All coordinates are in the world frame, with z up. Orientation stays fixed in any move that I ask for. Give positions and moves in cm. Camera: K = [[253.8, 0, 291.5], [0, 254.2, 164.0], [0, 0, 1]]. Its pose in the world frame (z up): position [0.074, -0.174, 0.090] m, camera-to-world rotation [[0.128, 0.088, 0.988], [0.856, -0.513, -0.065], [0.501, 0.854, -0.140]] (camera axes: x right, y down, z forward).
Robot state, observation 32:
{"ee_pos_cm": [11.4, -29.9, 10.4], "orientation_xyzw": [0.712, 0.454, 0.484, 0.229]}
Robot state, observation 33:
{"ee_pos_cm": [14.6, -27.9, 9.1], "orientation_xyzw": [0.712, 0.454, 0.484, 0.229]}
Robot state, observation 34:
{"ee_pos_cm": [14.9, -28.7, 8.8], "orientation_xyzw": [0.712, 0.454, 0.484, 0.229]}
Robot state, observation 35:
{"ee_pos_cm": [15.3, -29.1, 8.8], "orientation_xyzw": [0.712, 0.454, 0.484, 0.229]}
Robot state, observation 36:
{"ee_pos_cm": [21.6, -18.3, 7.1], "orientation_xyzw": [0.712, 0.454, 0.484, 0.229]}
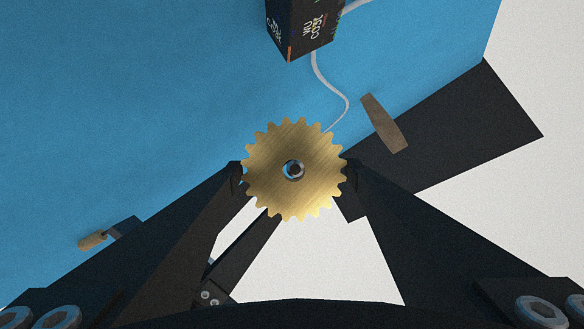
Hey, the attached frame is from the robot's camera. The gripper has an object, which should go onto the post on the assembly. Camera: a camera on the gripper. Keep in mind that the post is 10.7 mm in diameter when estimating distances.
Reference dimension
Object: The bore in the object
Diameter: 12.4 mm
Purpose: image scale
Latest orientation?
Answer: [0.712, 0.454, 0.484, 0.229]
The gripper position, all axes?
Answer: [21.6, -18.3, 7.1]
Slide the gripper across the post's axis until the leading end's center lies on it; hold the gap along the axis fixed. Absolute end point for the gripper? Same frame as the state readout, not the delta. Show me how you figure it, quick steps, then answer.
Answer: Now at [21.6, -18.3, 7.1]
Move by [0.0, 0.0, 0.1]
x: 21.6 + 0.0 = 21.6
y: -18.3 + 0.0 = -18.3
z: 7.1 + 0.1 = 7.2
Answer: [21.6, -18.3, 7.2]
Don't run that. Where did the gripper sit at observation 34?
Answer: [14.9, -28.7, 8.8]
